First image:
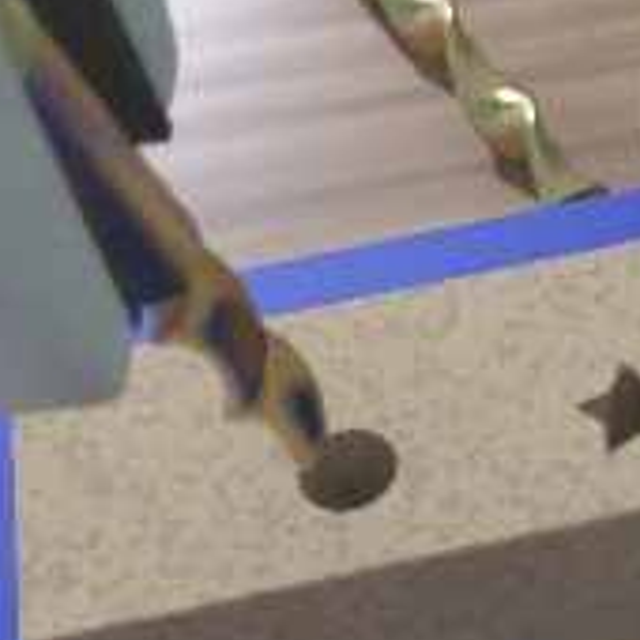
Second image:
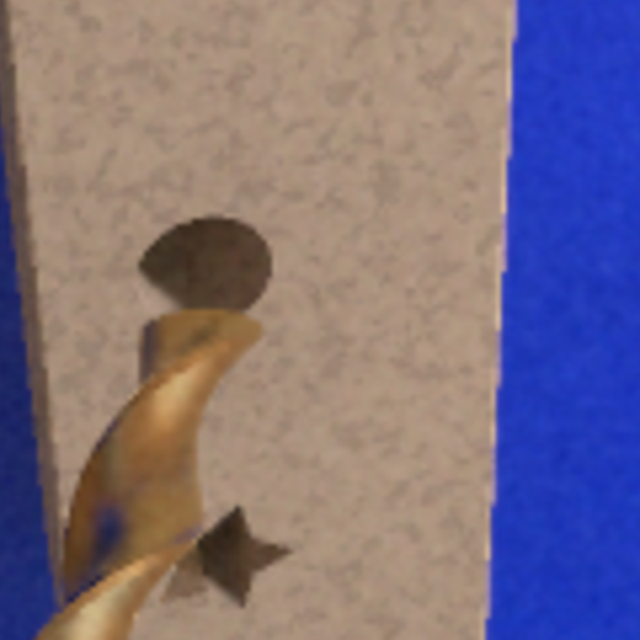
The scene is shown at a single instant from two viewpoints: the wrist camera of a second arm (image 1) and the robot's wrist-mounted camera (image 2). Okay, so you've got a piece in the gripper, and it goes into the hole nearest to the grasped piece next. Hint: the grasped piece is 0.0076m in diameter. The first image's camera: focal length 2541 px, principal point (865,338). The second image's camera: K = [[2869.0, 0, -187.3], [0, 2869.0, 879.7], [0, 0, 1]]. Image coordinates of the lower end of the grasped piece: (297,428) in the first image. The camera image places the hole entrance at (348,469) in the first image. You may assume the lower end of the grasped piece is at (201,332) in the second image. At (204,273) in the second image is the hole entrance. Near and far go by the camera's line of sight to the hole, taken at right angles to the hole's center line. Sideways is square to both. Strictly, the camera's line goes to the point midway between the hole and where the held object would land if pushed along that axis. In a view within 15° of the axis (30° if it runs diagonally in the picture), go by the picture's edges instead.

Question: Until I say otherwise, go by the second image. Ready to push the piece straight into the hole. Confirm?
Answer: Not yet. Tilt the piece's back end 19° right and 6° away from the camera, pivoting on its leading end. Move the piece 1.0 mm right and 2.6 mm away from the camera. Then slide it straight in.
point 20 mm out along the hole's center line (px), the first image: (294,321)
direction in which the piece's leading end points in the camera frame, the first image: [0.02, 0.30, 0.95]
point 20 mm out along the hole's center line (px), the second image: (256,488)
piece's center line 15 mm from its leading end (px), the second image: (146,492)
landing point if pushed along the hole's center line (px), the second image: (180,245)
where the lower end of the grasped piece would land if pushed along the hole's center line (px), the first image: (320,488)
